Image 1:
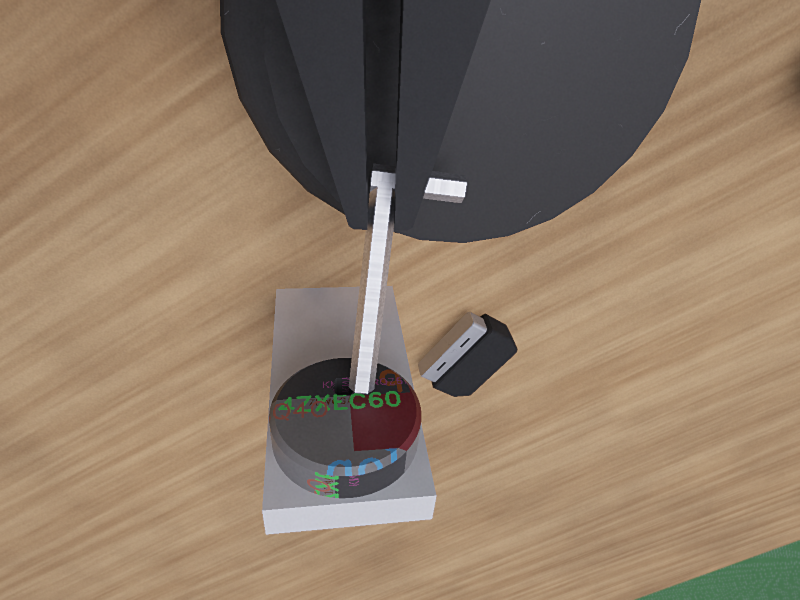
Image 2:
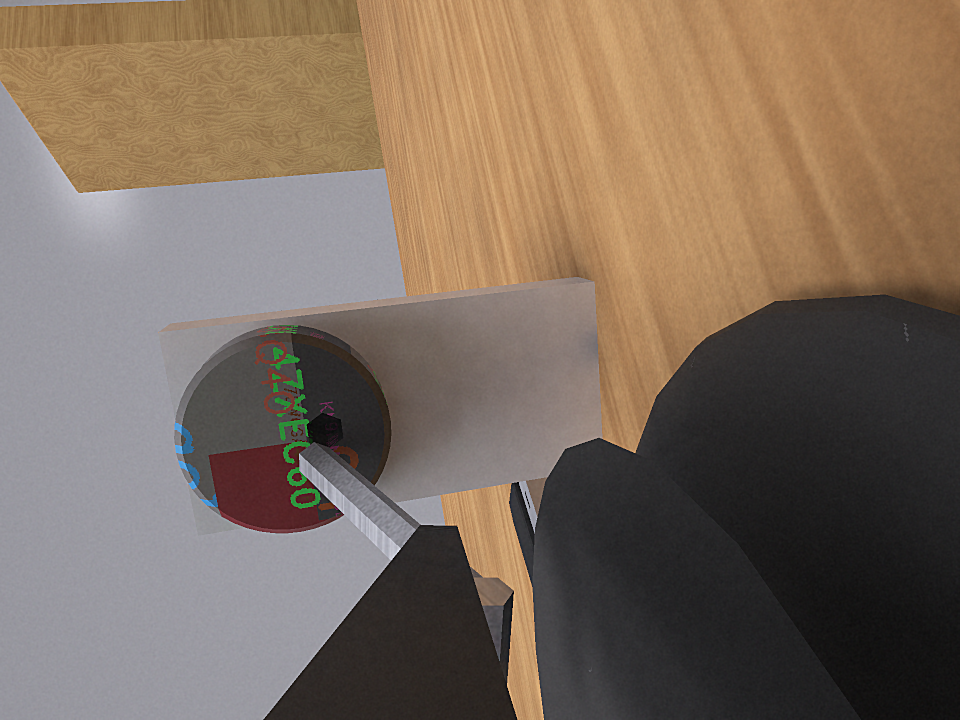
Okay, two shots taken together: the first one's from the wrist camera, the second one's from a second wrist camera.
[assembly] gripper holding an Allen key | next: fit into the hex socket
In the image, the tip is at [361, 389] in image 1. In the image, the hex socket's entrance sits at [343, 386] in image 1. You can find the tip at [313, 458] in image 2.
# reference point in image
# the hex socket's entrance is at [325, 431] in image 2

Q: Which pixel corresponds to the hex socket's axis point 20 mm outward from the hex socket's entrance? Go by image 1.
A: [344, 328]
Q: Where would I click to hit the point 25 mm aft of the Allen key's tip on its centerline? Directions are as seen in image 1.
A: [372, 295]
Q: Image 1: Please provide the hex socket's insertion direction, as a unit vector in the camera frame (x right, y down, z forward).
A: [-0.07, 0.79, 0.61]
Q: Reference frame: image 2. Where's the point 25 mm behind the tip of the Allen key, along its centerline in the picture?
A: [378, 517]
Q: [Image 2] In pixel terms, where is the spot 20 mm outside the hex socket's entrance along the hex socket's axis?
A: [324, 470]
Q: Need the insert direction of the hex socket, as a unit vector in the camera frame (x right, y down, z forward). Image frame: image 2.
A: [-0.21, -0.21, 0.96]
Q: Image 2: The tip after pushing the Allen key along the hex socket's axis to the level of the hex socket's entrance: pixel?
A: [313, 455]
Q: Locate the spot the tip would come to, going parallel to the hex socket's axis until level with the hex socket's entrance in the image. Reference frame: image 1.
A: [361, 392]
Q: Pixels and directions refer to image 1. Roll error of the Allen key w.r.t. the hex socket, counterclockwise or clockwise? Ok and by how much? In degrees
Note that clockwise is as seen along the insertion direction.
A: clockwise, 6.3°
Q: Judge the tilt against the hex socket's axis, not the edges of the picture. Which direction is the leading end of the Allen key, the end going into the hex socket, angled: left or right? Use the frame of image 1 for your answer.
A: left
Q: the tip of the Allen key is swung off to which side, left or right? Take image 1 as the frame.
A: left
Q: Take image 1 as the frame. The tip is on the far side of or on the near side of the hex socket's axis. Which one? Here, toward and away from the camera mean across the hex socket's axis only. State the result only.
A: near side
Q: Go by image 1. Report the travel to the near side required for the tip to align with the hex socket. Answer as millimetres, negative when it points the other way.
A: -2.3
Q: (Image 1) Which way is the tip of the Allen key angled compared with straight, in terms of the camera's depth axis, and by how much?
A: Toward the camera, 23.7°
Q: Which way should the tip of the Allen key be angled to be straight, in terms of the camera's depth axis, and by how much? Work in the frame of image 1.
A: Away from the camera, 23.7°
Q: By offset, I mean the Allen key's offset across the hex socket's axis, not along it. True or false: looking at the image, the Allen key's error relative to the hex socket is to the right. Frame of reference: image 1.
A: True
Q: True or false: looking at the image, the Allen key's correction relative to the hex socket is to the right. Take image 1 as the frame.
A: False
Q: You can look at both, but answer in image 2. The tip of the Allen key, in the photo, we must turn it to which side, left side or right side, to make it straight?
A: right
